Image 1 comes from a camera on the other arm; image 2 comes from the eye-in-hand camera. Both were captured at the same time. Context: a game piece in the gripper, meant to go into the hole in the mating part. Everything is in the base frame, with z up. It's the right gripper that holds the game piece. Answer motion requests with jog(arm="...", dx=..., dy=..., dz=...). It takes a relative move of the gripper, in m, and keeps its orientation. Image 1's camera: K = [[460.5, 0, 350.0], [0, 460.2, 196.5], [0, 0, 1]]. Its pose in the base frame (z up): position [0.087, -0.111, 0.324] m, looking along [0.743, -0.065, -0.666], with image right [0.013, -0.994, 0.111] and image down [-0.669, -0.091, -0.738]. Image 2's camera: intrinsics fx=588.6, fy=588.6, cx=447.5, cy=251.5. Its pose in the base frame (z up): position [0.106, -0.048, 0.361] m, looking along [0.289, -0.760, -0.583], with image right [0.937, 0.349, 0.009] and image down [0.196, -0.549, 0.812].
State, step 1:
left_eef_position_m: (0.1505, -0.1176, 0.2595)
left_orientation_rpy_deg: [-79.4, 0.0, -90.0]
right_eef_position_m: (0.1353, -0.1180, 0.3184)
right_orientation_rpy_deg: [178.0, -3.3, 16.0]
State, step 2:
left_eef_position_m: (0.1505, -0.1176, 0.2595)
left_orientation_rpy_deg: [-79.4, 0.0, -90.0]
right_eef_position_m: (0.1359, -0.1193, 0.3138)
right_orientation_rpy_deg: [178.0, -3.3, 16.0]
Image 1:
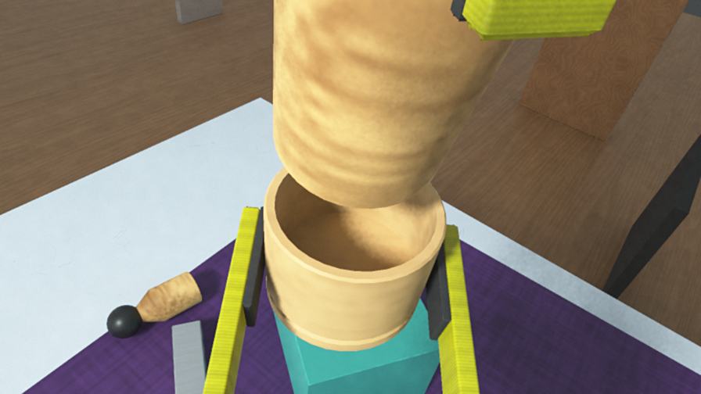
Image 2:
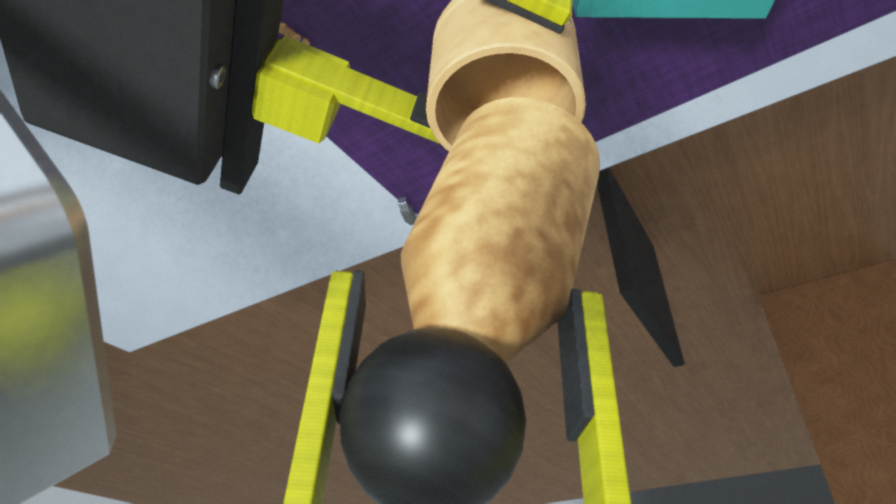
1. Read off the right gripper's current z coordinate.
0.3138

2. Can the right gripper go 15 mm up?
jog(arm="right", dx=0.0000, dy=0.0000, dz=0.0150)

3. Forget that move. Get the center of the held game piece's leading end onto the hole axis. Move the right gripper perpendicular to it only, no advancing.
jog(arm="right", dx=-0.0038, dy=-0.0011, dz=-0.0002)

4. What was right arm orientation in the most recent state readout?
[178.0, -3.3, 16.0]

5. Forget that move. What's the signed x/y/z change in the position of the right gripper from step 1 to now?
(0.0006, -0.0013, -0.0046)
